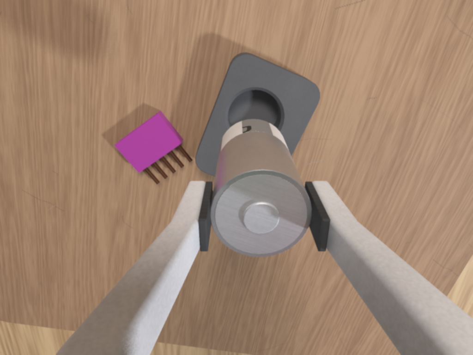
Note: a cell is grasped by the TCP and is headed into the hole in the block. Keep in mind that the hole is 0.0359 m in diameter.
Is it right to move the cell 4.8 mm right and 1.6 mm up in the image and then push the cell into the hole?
Yes. It's already straight, so go ahead.
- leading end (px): x=252, y=151
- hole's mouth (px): x=254, y=117
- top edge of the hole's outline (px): x=255, y=90
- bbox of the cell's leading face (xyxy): [219, 118, 285, 181]
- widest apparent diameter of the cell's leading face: 67 px
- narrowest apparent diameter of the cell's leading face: 62 px
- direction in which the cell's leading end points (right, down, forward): [0.00, -0.42, 0.91]
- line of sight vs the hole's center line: 14°
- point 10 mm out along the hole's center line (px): x=255, y=121

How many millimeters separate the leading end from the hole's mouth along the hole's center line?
Can't tell exactly from nearly end-on: roughly 55 to 78 mm. A look from the side would help.
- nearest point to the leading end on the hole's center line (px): x=262, y=148
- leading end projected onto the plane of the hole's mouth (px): x=247, y=120
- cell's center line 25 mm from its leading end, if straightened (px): x=255, y=171
